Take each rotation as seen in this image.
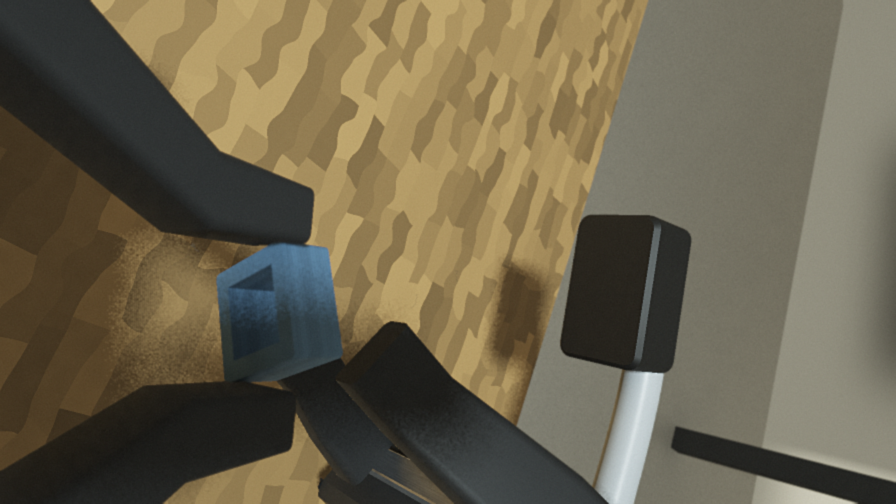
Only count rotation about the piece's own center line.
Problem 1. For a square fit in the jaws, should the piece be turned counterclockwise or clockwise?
Clockwise

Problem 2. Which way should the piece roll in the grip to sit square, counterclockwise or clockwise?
Clockwise
